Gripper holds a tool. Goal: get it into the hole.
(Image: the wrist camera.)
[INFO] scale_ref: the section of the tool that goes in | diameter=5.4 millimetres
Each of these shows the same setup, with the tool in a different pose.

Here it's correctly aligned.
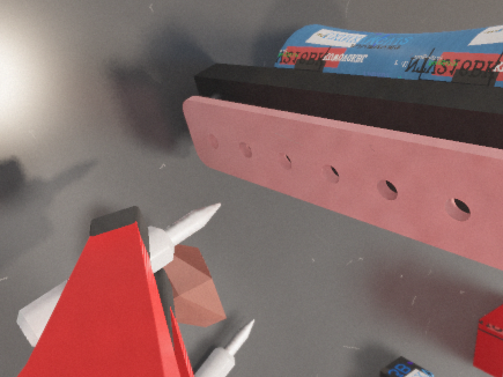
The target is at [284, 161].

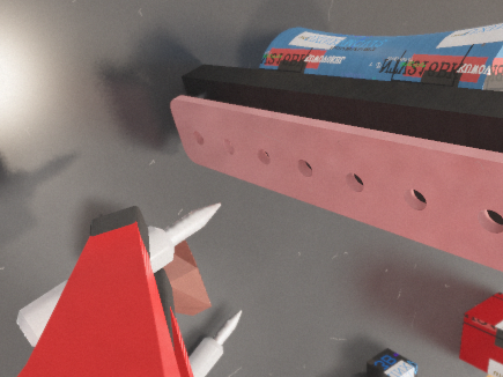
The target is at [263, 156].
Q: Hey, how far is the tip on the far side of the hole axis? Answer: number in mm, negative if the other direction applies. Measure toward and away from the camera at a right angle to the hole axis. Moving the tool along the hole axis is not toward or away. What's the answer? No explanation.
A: -10.2
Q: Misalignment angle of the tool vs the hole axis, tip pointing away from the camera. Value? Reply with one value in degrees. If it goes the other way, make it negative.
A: 0
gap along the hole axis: 26.2 mm

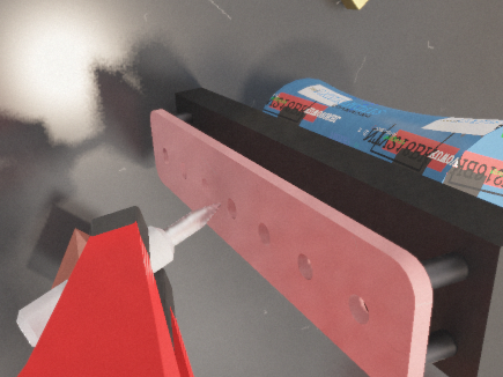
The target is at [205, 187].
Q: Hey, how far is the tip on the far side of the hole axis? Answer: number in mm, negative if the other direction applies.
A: -9.0
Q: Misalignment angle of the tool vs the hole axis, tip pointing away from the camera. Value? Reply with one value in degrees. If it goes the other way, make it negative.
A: 6
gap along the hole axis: 0.3 mm
